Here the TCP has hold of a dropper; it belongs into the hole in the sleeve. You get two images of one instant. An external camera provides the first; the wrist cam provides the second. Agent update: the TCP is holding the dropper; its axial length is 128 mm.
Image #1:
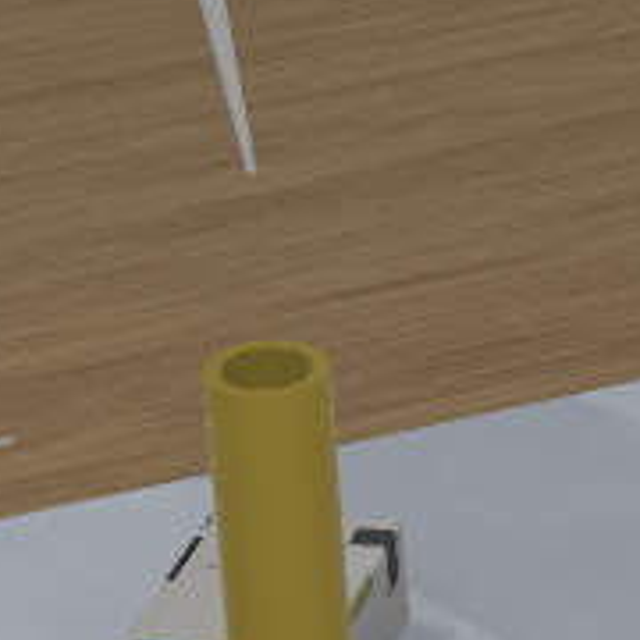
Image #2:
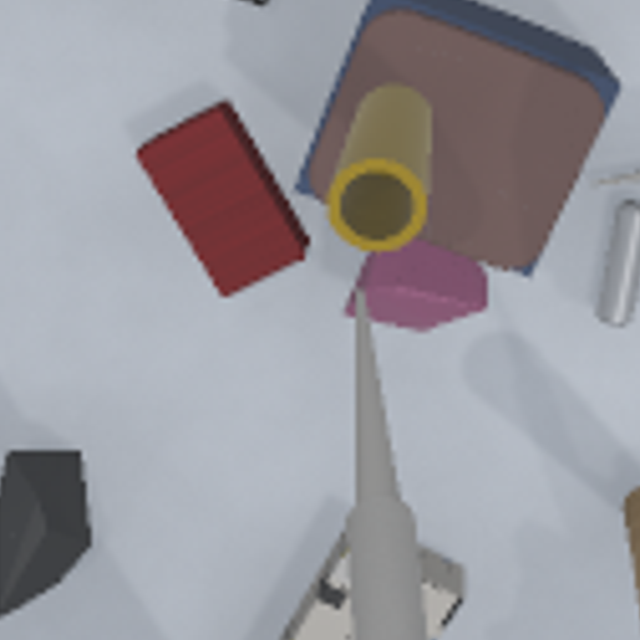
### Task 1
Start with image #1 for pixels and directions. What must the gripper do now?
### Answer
Tilt the dropper's back end 8.1 degrees right and 16.6 degrees towards the camera, pivoting on its tip. Shift the dropper 8.3 mm towards the camera. Then guide it straight in.
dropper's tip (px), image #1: (251, 172)
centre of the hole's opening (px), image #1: (266, 368)
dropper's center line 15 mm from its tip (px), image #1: (226, 61)
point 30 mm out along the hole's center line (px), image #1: (247, 155)
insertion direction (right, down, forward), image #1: [0.09, 0.97, 0.24]
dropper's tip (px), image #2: (360, 291)
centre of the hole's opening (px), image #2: (376, 205)
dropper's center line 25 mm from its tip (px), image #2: (368, 388)
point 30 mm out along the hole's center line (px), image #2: (367, 251)
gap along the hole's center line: 24.1 mm
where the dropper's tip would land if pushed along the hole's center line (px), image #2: (367, 251)
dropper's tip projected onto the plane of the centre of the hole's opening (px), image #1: (266, 340)
